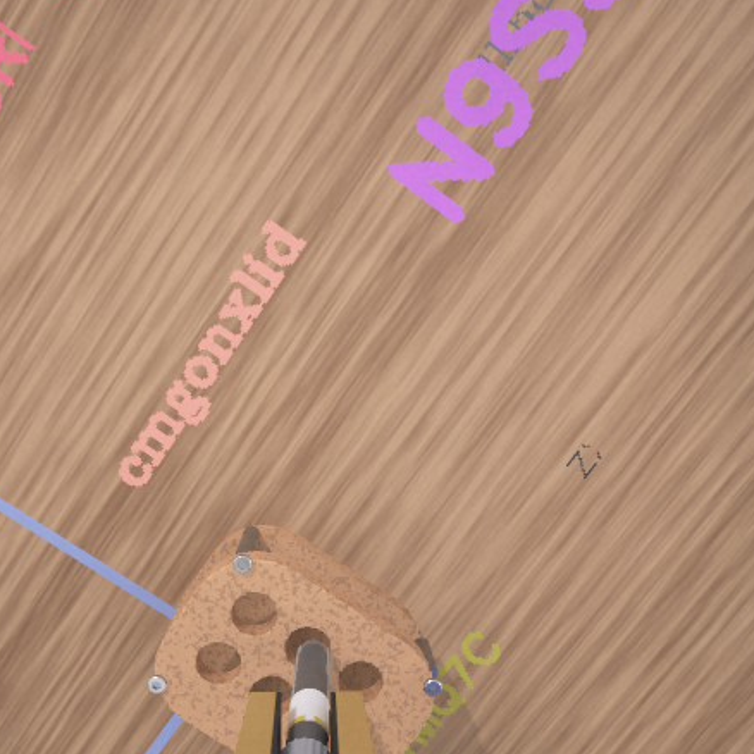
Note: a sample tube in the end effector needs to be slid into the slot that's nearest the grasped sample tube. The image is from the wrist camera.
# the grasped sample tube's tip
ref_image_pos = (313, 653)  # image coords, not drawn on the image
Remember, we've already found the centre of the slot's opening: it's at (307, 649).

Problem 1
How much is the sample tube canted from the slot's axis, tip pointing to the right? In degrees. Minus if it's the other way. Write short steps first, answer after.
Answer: Tip at (313, 653)
30 mm back along its center line: (308, 721)
If it were straight, that would be at (311, 723)
The difference has a component of 3.0 px to the left
At about 4.77 px/mm, that's 3.0 / 4.77 = 0.6 mm
Its rear end leans asin(0.6 / 30) = 1° that way, so its tip points to the right
Answer: 1
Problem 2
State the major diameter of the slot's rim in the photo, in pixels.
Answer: 46 px
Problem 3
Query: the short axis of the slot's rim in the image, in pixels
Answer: 42 px
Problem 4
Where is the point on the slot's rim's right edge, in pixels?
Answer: (330, 650)
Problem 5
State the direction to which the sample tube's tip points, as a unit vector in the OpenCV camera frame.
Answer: [0.02, -0.18, 0.98]
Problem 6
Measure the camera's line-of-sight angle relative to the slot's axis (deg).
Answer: 27 deg
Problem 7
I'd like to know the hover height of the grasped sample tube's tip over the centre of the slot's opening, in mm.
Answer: 2.1 mm
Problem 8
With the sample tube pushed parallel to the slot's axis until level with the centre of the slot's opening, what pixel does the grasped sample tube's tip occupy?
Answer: (313, 649)
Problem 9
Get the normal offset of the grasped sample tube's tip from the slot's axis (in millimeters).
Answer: 1.5 mm
